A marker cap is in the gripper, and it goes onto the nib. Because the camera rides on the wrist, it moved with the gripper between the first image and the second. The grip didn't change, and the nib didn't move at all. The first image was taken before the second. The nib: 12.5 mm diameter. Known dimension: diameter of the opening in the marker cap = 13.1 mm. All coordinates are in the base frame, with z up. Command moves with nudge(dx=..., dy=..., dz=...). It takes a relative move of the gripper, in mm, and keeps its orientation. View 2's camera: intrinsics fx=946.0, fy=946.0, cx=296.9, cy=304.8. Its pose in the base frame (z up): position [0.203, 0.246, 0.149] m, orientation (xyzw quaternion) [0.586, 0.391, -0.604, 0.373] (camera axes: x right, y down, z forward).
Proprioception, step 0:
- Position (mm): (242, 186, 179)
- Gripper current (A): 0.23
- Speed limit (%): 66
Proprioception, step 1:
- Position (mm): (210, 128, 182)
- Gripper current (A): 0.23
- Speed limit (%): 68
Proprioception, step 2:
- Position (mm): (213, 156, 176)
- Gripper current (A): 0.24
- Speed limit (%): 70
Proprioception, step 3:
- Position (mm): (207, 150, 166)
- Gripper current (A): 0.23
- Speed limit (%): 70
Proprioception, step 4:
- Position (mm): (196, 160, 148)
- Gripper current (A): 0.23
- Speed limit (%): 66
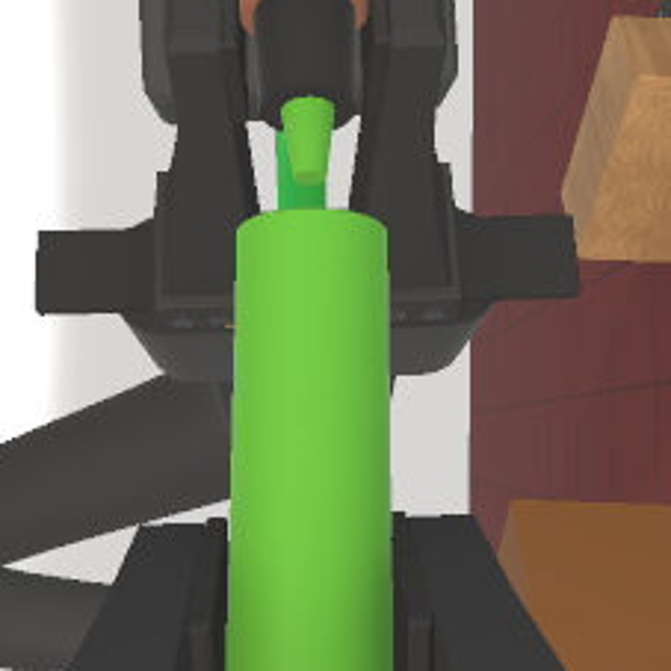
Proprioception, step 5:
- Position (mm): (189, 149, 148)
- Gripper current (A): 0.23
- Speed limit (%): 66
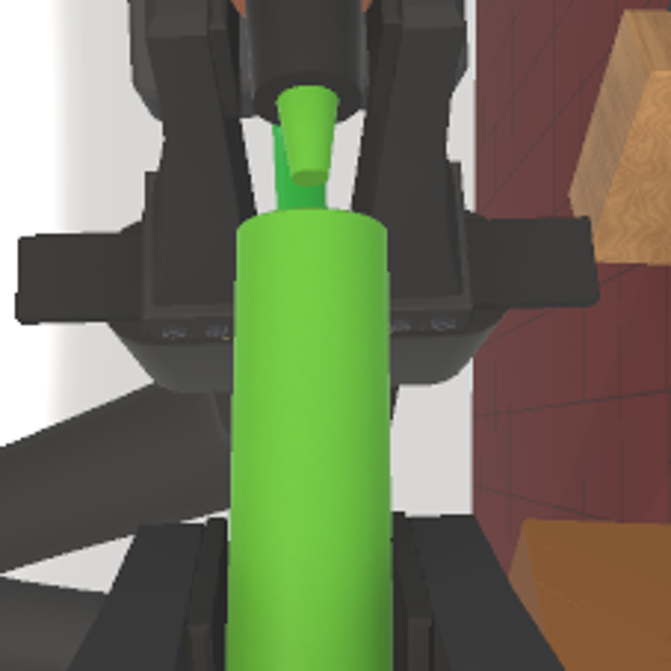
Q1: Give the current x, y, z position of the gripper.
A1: (189, 149, 148)

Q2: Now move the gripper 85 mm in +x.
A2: nudge(dx=85, dy=0, dz=0)

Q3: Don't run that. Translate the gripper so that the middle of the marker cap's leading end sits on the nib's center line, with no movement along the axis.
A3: nudge(dx=0, dy=4, dz=0)
